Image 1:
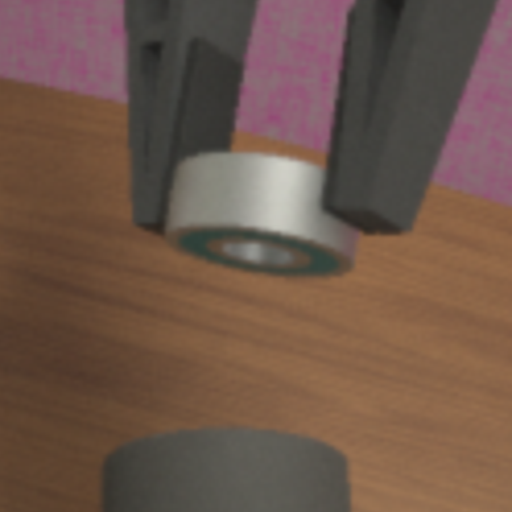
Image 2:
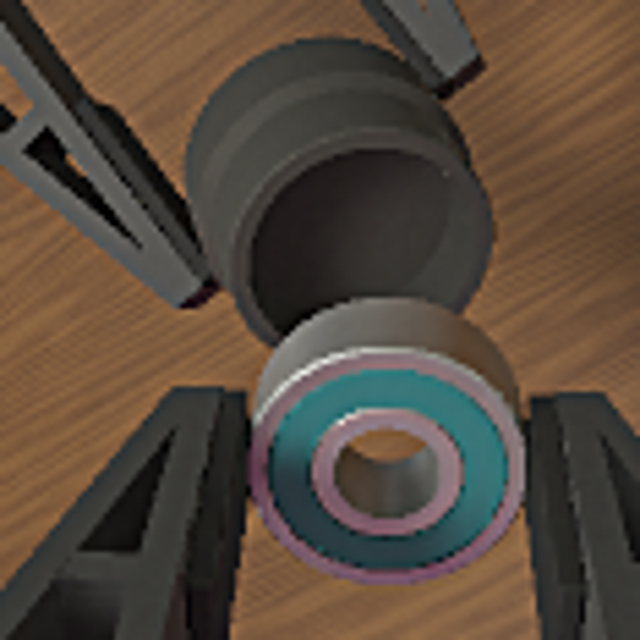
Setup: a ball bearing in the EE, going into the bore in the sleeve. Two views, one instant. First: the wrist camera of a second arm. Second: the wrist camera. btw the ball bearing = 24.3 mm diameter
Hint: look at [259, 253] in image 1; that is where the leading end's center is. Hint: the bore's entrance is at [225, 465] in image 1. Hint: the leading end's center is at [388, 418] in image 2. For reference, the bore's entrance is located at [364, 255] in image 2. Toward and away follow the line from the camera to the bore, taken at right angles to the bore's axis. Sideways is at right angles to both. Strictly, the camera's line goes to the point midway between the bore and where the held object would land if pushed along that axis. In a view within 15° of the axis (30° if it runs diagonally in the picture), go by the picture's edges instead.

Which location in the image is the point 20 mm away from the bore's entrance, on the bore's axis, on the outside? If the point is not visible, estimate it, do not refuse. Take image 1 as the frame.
[225, 313]
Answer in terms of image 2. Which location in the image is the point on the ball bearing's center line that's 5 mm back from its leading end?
[387, 447]
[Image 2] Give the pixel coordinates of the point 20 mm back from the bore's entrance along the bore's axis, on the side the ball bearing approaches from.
[417, 358]
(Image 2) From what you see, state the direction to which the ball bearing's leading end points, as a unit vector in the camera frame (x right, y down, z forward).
[-0.01, -0.44, 0.90]
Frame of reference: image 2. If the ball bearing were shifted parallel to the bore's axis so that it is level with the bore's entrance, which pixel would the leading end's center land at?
[320, 268]
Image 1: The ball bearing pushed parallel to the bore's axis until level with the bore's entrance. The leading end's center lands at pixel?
[262, 459]
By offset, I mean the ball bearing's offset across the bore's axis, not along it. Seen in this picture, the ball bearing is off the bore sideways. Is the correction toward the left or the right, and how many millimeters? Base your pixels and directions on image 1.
Toward the left, 4.4 mm
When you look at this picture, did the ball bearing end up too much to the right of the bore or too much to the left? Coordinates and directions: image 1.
right
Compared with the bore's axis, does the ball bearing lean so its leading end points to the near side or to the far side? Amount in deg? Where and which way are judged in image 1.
far side, 13.9 degrees
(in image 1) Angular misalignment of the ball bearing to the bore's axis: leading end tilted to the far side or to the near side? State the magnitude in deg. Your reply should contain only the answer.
far side, 13.9 degrees
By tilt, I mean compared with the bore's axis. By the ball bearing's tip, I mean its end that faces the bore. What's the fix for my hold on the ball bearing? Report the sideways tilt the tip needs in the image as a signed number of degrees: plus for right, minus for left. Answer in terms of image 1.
9.5°
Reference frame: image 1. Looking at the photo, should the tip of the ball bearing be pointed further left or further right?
It should be pointed further right.
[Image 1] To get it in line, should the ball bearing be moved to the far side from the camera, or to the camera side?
To the far side from the camera, 2.2 mm.
